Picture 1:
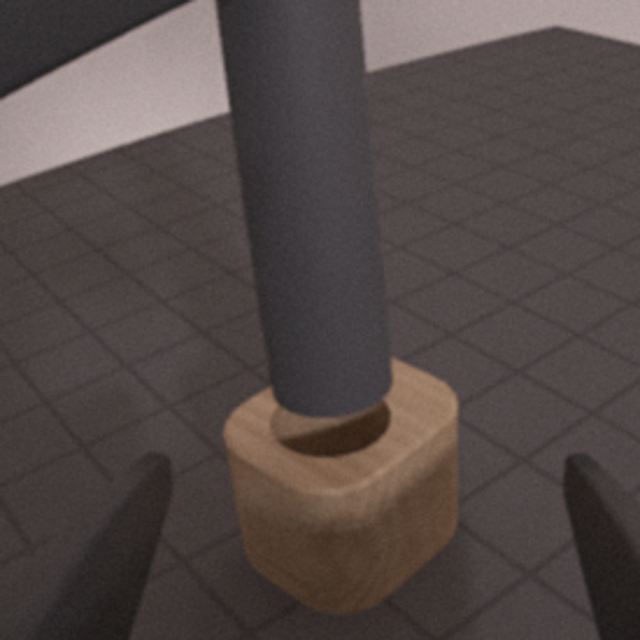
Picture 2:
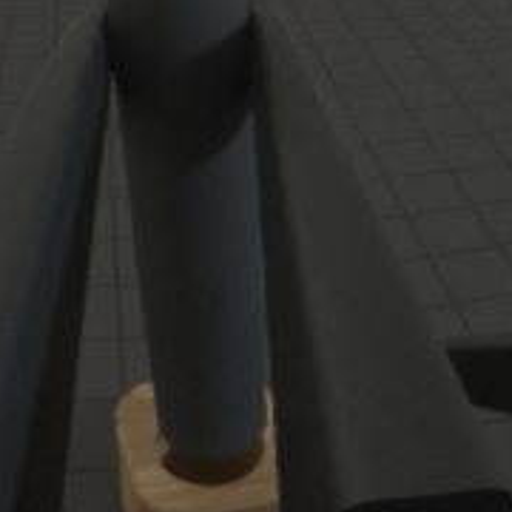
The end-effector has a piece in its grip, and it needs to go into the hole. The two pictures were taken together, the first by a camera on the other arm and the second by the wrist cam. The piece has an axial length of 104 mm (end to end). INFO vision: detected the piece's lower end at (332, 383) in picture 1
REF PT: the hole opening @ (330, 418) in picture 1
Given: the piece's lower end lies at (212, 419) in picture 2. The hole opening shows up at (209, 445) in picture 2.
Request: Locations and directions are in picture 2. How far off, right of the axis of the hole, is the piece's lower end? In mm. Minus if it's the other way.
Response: 0.5
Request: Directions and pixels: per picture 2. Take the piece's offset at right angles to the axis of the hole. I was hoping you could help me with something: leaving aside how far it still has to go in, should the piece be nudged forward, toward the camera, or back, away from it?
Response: forward
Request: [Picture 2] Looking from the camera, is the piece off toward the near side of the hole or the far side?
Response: Far side
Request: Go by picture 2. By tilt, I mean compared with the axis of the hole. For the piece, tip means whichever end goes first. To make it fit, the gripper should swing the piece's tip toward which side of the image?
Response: Left
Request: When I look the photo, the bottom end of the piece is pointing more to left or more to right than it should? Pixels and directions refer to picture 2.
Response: right
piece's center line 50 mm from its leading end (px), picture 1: (298, 99)
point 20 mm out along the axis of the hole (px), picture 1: (321, 322)
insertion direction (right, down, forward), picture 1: [0.04, 0.85, 0.52]
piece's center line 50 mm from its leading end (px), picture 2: (195, 218)
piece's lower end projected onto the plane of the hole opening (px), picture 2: (212, 443)
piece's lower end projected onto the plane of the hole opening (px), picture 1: (335, 418)
